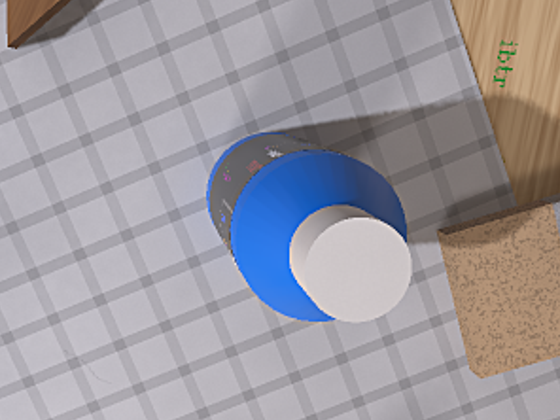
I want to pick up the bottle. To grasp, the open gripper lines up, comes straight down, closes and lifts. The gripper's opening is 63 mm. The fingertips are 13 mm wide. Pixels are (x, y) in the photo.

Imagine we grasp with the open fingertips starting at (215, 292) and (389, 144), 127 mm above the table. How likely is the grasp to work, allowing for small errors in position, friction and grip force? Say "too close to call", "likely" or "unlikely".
too close to call
